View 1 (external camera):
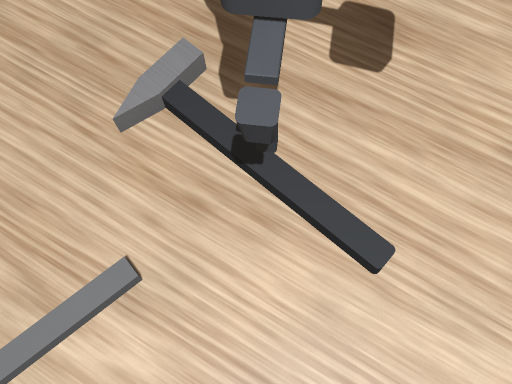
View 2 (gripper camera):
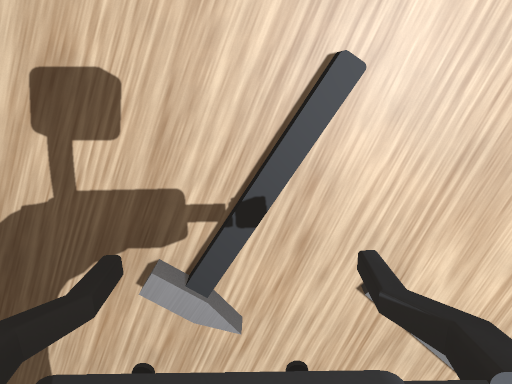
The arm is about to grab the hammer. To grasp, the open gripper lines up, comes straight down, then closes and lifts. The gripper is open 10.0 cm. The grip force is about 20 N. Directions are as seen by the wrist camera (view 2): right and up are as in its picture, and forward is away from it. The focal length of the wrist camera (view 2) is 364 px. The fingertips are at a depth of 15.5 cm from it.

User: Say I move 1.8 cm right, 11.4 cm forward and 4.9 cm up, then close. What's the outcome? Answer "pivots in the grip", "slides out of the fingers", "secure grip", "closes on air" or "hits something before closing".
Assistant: pivots in the grip

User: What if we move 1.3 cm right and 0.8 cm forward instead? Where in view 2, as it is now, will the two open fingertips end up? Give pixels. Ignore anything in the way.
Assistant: [157, 262] and [381, 257]

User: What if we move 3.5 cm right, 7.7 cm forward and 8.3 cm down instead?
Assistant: [220, 372] and [378, 370]
